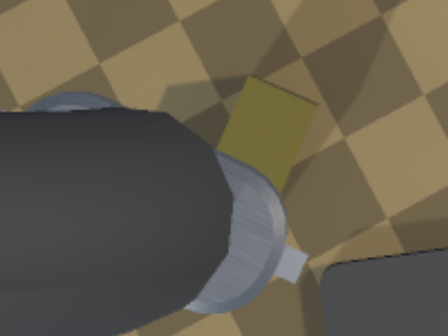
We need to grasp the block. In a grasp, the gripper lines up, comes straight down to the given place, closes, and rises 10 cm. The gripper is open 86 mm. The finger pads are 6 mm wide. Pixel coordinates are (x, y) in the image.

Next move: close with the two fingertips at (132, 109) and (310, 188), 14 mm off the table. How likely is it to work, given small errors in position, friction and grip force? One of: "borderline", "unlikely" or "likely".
likely
